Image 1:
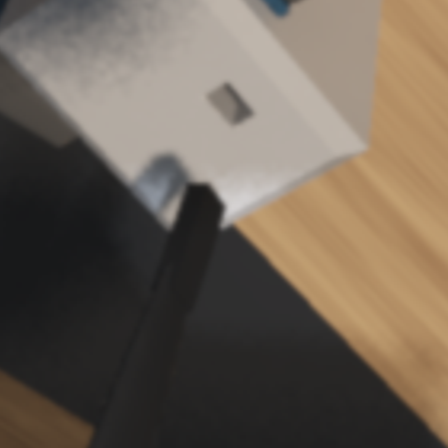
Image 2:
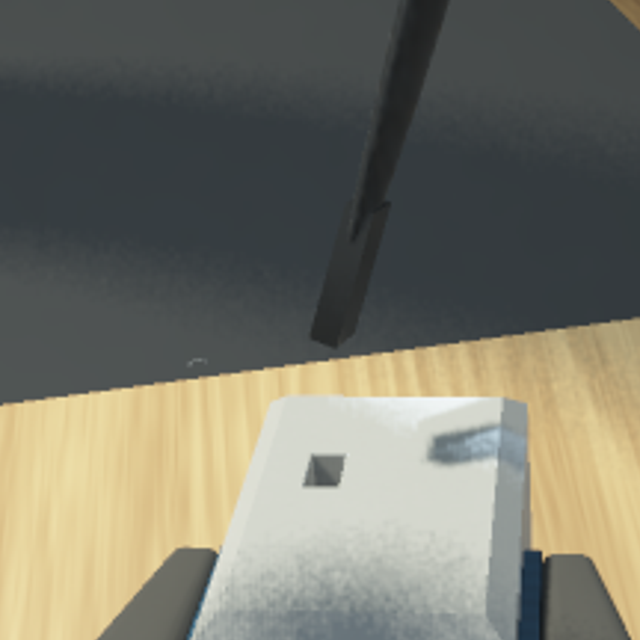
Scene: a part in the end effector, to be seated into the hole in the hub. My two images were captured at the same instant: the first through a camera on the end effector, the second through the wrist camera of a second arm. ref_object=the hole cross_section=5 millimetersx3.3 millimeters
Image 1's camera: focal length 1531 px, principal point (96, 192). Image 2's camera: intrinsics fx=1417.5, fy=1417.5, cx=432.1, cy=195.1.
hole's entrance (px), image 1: (229, 105)
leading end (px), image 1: (207, 194)
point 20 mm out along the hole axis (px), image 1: (205, 217)
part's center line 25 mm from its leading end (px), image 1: (136, 405)
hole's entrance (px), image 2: (325, 469)
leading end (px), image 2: (331, 336)
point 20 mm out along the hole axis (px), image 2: (304, 282)
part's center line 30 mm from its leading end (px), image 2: (420, 15)
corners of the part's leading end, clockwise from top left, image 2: (308, 338), (328, 323), (354, 334), (335, 350)
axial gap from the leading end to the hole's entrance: 13.8 mm
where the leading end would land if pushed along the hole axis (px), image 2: (344, 462)
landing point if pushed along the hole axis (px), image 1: (223, 119)
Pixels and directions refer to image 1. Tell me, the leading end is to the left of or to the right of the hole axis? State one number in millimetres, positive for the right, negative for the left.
-0.3
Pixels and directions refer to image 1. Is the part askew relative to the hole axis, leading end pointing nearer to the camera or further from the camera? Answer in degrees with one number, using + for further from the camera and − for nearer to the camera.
-19
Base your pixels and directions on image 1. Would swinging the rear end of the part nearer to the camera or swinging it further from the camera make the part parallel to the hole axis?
nearer
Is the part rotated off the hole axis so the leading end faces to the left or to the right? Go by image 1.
right
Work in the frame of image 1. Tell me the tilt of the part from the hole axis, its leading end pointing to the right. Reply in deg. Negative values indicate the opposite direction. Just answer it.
5
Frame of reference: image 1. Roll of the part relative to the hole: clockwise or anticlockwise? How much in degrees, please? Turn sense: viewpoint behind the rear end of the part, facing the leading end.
clockwise, 15°
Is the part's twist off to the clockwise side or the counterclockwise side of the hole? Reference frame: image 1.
clockwise
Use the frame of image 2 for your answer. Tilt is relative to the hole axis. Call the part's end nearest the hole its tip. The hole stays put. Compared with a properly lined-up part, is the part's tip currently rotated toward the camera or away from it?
The tip is rotated 5° toward the camera.
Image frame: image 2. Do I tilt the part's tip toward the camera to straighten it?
No.
